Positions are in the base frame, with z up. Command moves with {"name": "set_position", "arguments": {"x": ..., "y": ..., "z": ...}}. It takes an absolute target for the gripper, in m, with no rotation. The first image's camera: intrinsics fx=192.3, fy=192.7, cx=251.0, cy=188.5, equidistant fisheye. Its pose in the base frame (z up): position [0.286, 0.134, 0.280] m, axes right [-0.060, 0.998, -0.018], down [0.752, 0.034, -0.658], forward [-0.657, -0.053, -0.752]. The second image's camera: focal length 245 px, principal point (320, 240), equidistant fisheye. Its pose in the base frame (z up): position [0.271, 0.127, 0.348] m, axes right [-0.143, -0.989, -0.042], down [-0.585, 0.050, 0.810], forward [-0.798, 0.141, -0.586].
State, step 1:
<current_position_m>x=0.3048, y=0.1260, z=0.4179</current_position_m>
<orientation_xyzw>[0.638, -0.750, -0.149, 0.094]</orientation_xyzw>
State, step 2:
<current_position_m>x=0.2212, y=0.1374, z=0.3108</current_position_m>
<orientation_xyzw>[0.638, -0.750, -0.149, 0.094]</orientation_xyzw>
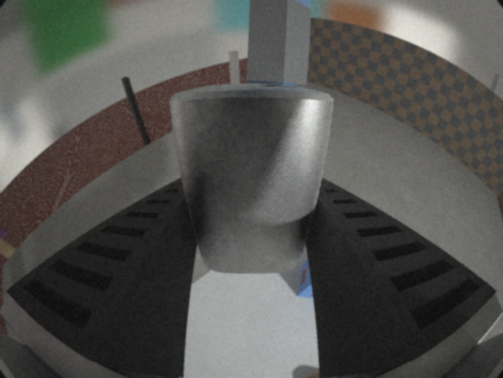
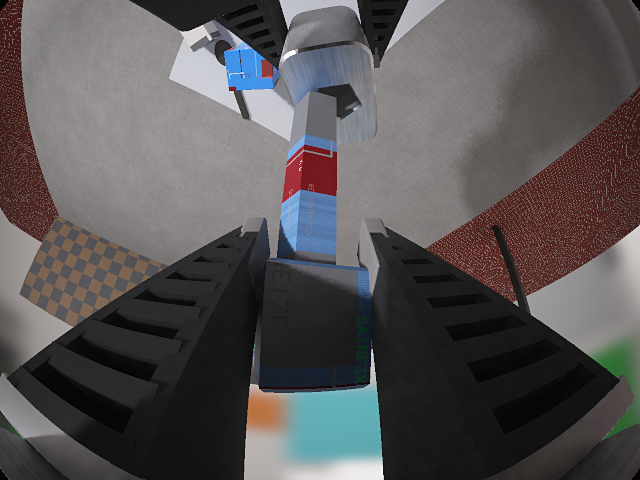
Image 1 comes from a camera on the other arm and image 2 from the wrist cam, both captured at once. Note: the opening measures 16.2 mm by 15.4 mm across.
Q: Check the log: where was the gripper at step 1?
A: x=0.3048, y=0.1260, z=0.4179
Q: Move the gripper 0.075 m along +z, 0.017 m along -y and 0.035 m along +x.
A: {"name": "set_position", "arguments": {"x": 0.2562, "y": 0.1204, "z": 0.3858}}
